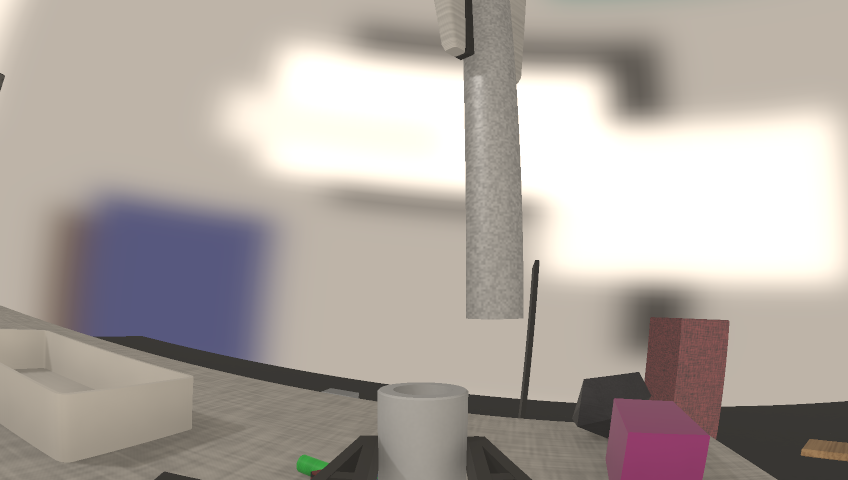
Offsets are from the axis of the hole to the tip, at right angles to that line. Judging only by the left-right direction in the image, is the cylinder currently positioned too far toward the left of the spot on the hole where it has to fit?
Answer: No

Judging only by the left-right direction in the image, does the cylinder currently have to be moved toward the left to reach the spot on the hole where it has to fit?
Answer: Yes

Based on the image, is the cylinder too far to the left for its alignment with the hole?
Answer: No

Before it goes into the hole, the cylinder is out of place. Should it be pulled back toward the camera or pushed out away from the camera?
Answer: Pushed out

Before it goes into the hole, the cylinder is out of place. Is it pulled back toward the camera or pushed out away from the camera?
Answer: Pulled back

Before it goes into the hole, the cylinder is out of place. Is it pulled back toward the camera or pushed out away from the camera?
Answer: Pulled back
